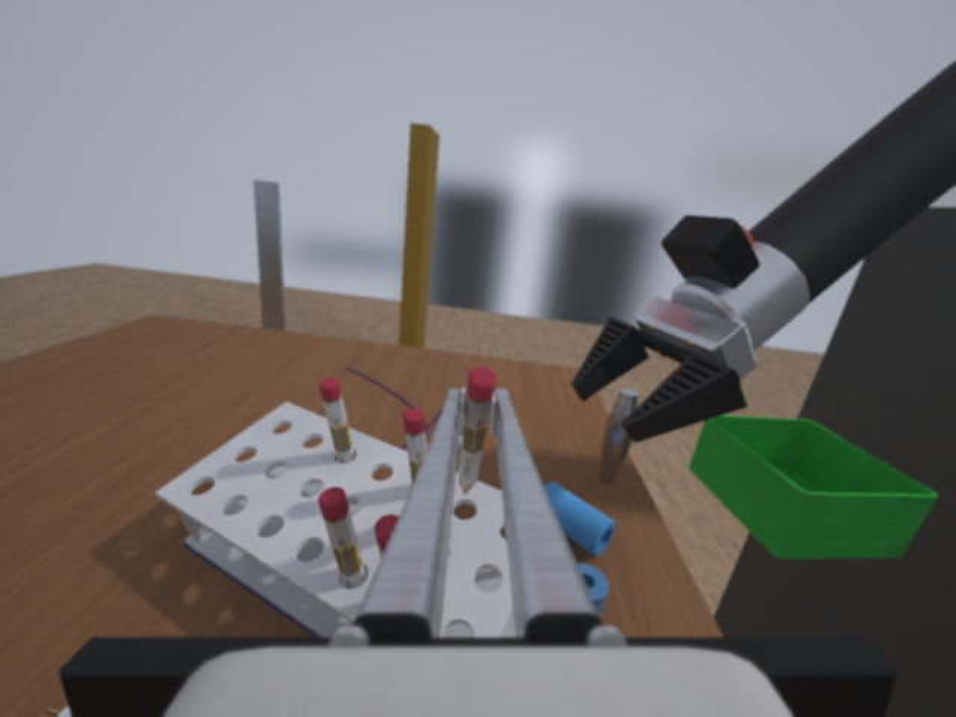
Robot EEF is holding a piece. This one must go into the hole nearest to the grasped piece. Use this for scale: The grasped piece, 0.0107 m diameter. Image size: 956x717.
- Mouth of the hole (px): (465, 509)
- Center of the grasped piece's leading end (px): (465, 494)
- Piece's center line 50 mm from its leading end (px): (472, 446)
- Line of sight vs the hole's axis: 37.7°
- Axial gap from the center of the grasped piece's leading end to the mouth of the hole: 0.0062 m
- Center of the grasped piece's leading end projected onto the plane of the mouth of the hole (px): (465, 501)
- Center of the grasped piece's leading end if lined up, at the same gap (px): (464, 501)
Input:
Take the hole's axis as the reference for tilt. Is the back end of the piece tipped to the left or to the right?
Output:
right
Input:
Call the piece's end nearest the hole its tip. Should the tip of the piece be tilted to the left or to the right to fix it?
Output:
The tip should be tilted to the right.
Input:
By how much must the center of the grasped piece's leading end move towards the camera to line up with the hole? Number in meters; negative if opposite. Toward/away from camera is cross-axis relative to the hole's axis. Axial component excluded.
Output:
+0.0049
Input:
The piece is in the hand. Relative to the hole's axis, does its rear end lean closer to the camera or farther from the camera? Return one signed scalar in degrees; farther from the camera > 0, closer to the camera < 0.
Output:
-15.1
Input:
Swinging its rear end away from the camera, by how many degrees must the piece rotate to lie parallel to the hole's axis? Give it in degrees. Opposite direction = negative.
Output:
+15.1
